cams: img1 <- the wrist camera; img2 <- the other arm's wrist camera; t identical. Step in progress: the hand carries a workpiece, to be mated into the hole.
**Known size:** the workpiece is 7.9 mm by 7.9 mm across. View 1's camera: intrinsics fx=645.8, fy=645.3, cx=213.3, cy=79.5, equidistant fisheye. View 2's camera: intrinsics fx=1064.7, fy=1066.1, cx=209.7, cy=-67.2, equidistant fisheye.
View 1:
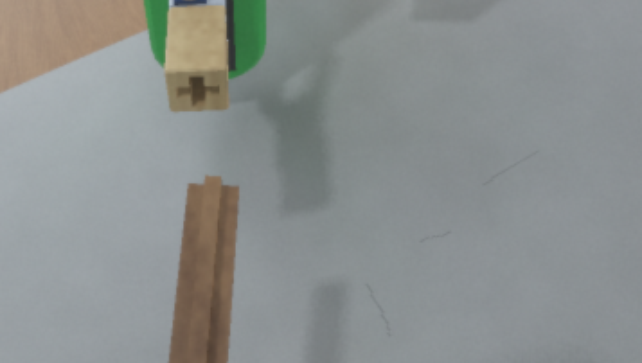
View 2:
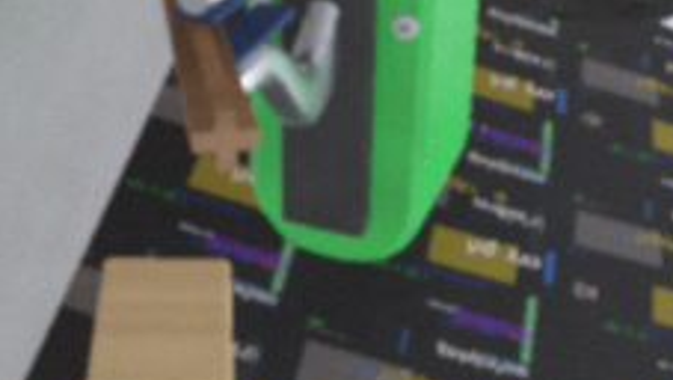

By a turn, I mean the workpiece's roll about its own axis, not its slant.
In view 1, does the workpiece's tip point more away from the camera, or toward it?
Away
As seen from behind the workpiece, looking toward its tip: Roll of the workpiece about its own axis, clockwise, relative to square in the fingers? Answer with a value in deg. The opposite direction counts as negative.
0
